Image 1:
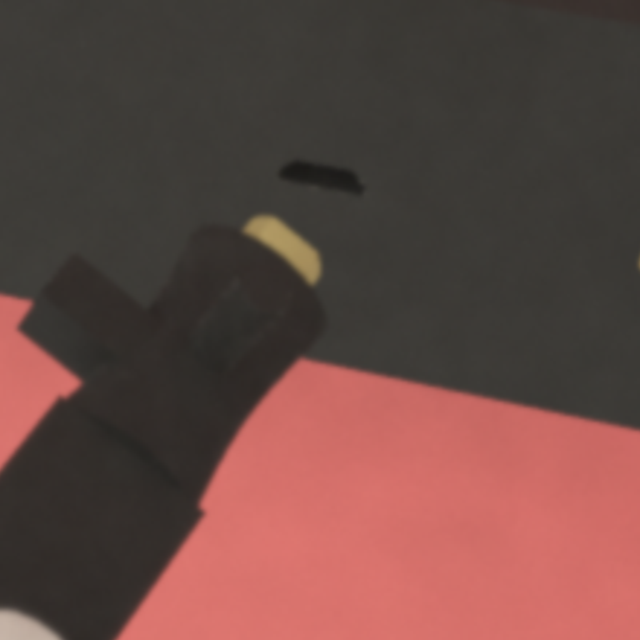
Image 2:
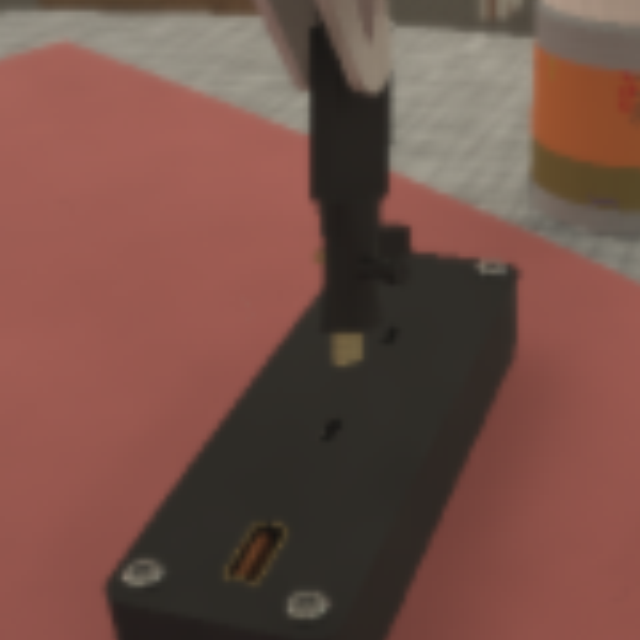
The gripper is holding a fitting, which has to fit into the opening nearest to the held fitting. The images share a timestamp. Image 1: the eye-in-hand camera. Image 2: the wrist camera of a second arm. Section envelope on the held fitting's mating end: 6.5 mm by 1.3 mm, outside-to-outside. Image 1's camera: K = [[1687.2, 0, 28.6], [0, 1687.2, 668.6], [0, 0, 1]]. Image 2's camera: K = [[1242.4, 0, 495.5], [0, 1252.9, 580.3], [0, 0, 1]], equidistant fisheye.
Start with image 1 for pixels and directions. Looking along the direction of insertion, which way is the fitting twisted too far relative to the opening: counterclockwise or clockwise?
clockwise
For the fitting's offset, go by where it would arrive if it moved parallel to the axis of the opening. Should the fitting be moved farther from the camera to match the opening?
Yes
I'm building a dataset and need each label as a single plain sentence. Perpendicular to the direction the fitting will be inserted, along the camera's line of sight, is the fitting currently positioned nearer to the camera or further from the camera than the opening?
It is positioned nearer to the camera.
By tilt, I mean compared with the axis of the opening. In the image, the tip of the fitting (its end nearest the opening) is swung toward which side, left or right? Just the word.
right
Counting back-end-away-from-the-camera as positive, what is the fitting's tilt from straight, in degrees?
5 degrees
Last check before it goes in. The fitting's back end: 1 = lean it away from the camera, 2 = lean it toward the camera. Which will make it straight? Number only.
2
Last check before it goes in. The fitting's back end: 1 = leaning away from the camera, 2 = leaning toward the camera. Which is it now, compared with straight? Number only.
1
